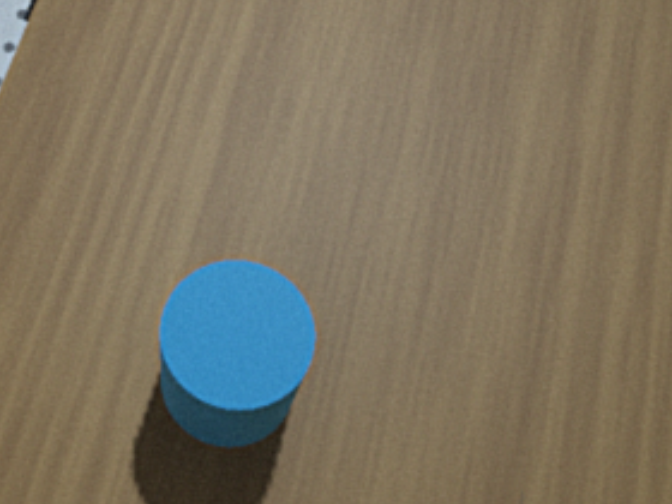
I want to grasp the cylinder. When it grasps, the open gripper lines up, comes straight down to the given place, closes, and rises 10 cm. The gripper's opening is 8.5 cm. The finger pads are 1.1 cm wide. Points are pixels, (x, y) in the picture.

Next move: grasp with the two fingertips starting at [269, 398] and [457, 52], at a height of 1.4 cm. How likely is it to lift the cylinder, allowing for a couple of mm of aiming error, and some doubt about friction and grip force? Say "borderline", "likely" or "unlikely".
unlikely
